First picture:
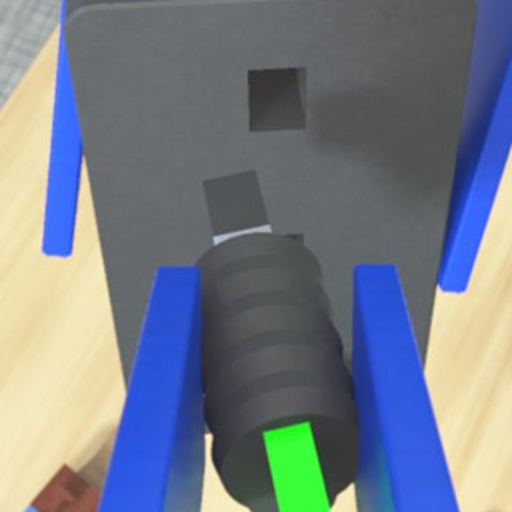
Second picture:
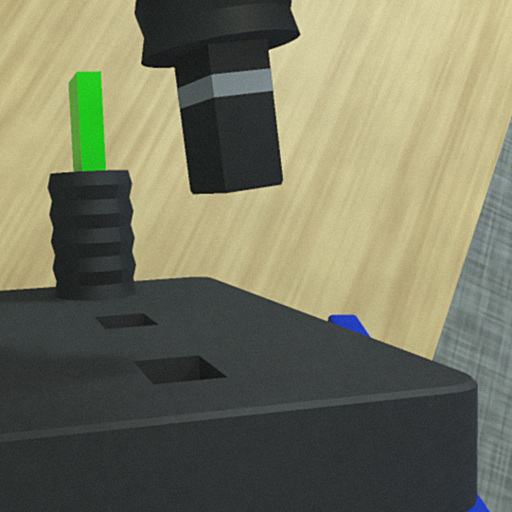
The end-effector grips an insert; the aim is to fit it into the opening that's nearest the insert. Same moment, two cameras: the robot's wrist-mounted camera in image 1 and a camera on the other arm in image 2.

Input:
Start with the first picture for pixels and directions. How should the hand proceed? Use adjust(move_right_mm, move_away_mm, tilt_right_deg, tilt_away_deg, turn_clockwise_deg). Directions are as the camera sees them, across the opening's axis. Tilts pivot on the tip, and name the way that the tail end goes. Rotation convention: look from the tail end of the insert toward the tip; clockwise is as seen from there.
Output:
adjust(5.4, 0.8, -5, 0, 6)

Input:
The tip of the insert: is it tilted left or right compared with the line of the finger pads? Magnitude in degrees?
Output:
Left, 10 degrees

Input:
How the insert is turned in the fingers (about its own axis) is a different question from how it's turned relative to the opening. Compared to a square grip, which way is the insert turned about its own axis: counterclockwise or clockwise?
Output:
Counterclockwise

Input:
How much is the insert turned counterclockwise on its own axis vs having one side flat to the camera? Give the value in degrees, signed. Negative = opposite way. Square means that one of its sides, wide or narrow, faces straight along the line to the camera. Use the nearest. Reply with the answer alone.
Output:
-1
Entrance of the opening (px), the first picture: x=277, y=100
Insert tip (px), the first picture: x=234, y=201
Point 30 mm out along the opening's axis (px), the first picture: x=309, y=327
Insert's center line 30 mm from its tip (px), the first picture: x=296, y=476
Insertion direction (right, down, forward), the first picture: [-0.11, -0.71, 0.70]
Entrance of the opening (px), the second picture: x=177, y=368
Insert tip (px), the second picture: x=235, y=189
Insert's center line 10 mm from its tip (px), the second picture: x=220, y=66
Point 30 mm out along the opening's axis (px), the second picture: x=162, y=0
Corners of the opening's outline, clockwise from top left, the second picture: x=133, y=361, x=198, y=355, x=227, y=377, x=153, y=384
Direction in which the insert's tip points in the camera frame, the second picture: [0.14, 0.98, 0.13]
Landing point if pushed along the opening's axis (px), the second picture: x=240, y=364
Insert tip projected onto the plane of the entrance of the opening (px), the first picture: x=225, y=100

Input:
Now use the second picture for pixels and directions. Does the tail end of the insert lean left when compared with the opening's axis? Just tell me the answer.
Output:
Yes

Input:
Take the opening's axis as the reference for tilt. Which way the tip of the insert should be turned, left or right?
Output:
It should be turned to the left.
